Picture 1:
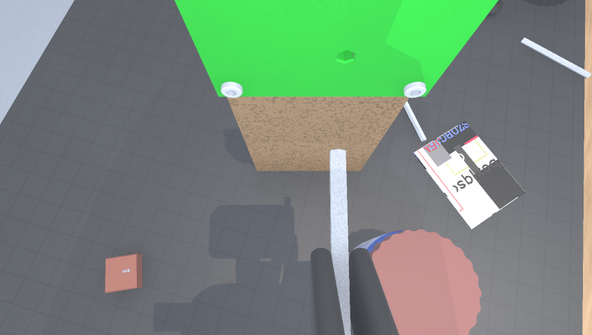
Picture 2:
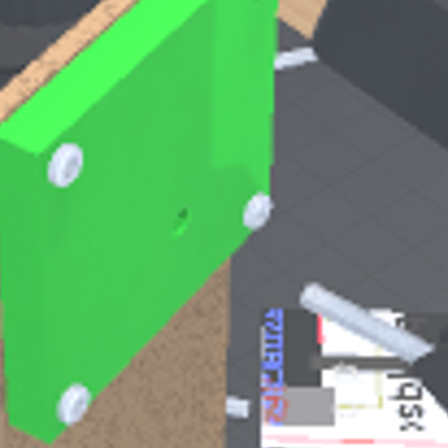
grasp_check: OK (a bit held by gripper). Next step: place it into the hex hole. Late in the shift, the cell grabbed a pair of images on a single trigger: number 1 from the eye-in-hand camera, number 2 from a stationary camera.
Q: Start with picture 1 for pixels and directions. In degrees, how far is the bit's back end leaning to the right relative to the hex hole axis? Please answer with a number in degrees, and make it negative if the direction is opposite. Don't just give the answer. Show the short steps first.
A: Leading end at (337, 150)
30 mm back along its center line: (340, 282)
If it were straight, that would be at (342, 283)
The difference has a component of 2.9 px to the left
At about 4.68 px/mm, that's 2.9 / 4.68 = 0.6 mm
Its back end leans asin(0.6 / 30) = 1° that way, so its leading end points to the right
Answer: -1
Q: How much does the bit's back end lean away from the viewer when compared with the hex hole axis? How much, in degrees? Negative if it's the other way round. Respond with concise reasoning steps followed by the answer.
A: If it were straight, the bit would be seen about 70° from end-on
It's seen about 73° from end-on
Its back end leans 73 - 70 = 3° away from the viewer, so its leading end points toward the viewer
Answer: 3
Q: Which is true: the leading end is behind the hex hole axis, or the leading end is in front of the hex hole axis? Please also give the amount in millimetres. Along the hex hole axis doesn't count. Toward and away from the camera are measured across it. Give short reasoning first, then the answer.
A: Picture 1: leading end at (337, 150), hex hole at (345, 57)
Picture 2: leading end at (305, 293), hex hole at (181, 222)
Let g be the gap along the axis, d the offset away from picture 1's camera, and s the offset to the right in picture 1
s ≈ -3.1 mm
In picture 1 it looks 21.0 mm out along the axis: 0.81 g + 0.59 d + 0.01 s = 21.0
In picture 2 it looks 2.2 mm across the axis (down is positive): 0.55 d - 0.84 s = 2.2
Solving: g = 26.5 mm, d = -0.7 mm
Answer: in front, 0.7 mm
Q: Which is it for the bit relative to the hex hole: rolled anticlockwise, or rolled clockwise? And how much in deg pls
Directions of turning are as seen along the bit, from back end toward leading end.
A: 0°
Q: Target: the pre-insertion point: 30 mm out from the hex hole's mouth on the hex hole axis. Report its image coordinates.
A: (351, 164)
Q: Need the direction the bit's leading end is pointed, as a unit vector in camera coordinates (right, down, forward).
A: [0.01, -0.97, 0.23]
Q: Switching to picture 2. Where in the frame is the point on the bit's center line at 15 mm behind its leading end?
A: (384, 334)
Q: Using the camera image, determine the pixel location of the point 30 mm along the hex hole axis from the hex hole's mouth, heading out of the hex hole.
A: (333, 291)
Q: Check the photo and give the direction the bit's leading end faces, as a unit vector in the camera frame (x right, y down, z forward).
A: [-0.82, -0.42, 0.40]
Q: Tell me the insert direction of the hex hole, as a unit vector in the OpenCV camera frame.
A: [-0.83, -0.36, 0.43]
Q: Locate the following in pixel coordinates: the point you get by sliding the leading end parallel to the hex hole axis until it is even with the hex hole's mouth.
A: (170, 231)
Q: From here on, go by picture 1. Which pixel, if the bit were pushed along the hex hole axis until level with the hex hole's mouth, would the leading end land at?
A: (333, 56)
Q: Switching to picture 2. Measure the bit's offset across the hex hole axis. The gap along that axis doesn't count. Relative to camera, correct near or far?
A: Far
